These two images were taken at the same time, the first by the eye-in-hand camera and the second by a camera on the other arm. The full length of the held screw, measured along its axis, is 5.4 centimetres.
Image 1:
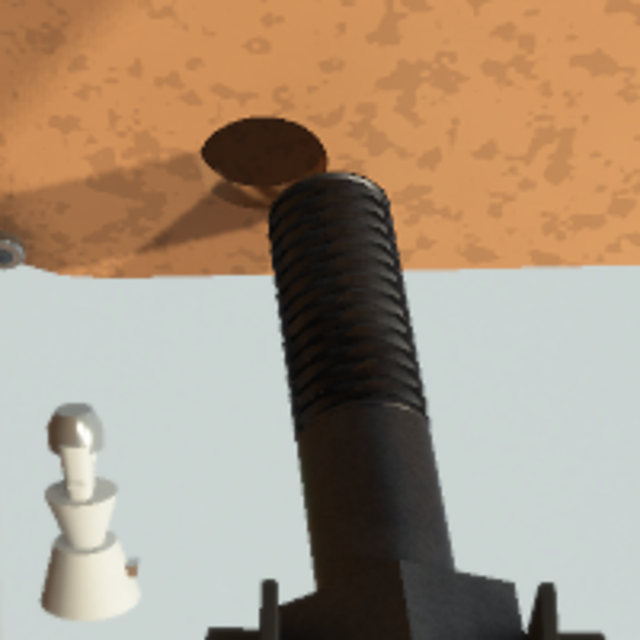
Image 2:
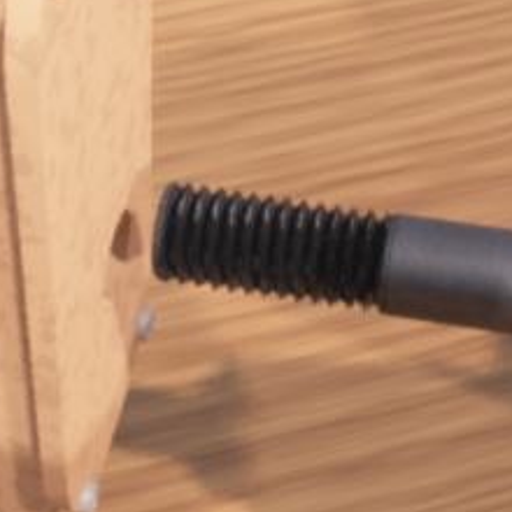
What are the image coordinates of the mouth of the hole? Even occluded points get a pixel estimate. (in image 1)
(262, 164)

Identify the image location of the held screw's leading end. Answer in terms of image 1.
(327, 212)

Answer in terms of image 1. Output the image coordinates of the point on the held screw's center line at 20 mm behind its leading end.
(354, 383)

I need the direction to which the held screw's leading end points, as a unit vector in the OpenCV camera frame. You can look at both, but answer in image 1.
[-0.11, -0.87, 0.49]

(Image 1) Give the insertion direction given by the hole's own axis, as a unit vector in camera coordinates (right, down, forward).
[-0.03, -0.87, 0.49]

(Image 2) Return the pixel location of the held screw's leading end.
(163, 230)

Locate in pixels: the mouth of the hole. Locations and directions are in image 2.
(116, 260)

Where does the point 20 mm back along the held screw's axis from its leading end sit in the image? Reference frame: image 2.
(335, 256)

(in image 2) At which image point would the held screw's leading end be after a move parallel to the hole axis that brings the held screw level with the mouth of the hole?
(118, 221)

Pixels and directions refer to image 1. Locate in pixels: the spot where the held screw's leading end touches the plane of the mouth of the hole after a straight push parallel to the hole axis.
(325, 169)

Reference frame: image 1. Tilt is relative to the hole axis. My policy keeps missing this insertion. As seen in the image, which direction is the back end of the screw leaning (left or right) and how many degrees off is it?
Right, 5 degrees

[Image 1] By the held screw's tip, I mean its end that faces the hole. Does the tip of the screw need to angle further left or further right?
Further right

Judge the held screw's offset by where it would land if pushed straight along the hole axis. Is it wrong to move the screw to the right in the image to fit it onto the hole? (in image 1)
Yes

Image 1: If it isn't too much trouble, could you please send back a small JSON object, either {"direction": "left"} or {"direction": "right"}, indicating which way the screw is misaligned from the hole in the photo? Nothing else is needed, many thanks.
{"direction": "right"}

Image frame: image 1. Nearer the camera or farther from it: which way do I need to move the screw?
Nearer the camera.

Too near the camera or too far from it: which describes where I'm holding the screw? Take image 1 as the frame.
Too far from it.
